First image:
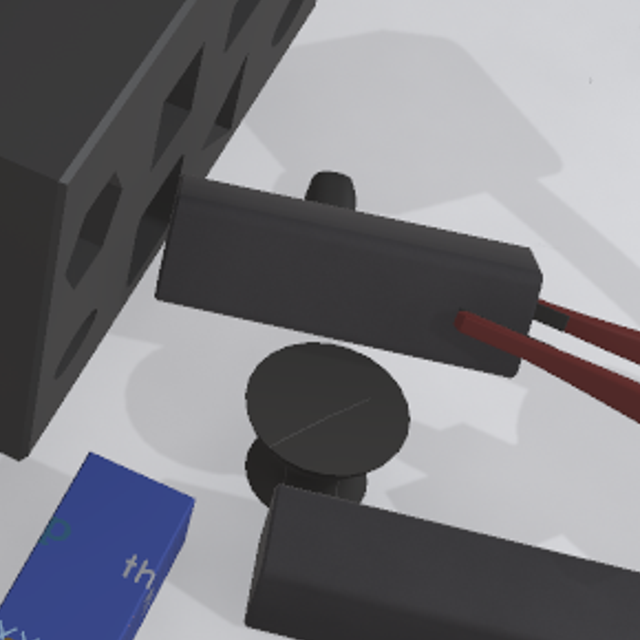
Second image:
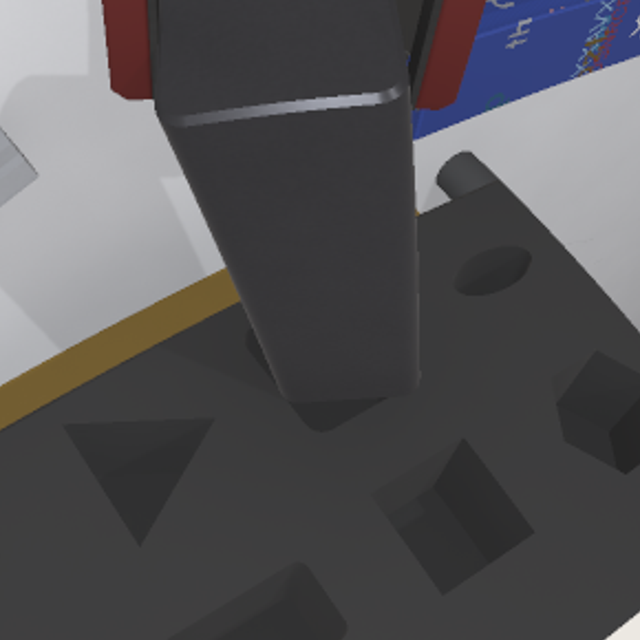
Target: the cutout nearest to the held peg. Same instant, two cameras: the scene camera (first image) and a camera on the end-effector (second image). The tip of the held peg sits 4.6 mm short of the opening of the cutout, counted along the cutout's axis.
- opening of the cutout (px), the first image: [155, 221]
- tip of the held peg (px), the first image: [167, 235]
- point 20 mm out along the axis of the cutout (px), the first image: [228, 253]
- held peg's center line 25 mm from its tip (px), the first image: [266, 257]
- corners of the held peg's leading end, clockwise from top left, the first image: [180, 174], [175, 198], [153, 299], [159, 270]
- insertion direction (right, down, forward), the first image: [-0.87, -0.39, 0.30]
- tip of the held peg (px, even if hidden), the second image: [346, 336]
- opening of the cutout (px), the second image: [332, 354]
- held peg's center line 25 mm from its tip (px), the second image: [334, 277]
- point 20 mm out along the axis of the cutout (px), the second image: [346, 297]
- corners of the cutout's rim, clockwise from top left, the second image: [236, 334], [346, 279], [426, 375], [316, 439]
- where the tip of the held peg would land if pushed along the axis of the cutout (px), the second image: [343, 349]
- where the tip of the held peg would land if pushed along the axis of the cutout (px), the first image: [150, 228]
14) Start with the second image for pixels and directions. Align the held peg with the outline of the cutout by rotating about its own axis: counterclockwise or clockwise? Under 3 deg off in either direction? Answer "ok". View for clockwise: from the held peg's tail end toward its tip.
counterclockwise
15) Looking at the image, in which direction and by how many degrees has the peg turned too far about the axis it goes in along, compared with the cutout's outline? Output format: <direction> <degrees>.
clockwise 33
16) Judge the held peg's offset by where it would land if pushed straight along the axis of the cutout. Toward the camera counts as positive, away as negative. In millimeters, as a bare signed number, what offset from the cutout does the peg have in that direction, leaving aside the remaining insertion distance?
-2.0
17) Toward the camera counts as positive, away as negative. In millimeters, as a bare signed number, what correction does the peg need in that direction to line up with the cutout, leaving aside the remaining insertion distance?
2.0
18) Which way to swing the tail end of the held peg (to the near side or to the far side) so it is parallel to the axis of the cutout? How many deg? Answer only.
11 deg to the far side
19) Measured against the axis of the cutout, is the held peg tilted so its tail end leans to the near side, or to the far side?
near side
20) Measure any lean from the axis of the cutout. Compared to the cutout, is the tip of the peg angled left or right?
Right.
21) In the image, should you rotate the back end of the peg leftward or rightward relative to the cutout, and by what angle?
Rightward, 11°
